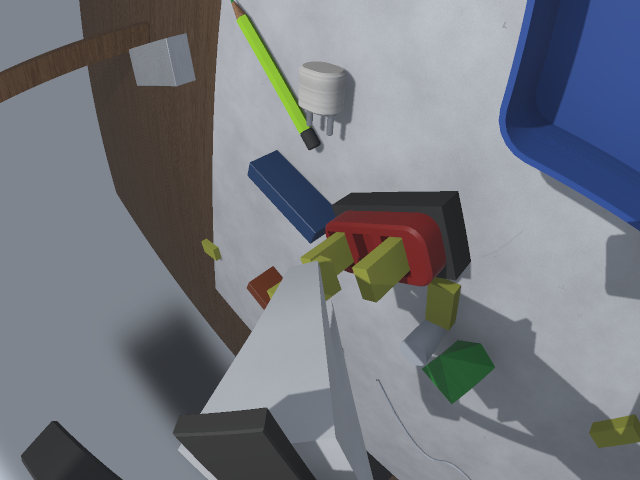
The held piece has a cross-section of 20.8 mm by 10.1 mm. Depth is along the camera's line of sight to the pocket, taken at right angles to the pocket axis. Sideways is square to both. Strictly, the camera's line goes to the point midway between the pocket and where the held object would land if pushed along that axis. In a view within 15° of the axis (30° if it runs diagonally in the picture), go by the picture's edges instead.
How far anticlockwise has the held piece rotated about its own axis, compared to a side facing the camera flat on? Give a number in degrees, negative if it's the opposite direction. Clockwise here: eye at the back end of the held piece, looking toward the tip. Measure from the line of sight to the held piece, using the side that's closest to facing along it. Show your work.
Across its tip, its midline runs from [325, 257] to [336, 287]
Square to the camera, that would run from [320, 257] to [341, 287]
So it's rolled about 34° clockwise
Answer: -34
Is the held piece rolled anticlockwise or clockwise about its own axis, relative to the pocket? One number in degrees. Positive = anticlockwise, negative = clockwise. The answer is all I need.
-3
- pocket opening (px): [367, 253]
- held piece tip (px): [331, 272]
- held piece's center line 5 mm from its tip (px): [324, 277]
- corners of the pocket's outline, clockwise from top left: [351, 233], [370, 234], [382, 272], [363, 269]
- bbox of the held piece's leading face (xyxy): [320, 255, 341, 289]
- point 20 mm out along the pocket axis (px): [346, 270]
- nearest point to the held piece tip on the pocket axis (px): [334, 279]
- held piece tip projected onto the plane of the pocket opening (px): [364, 246]
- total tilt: 6 degrees
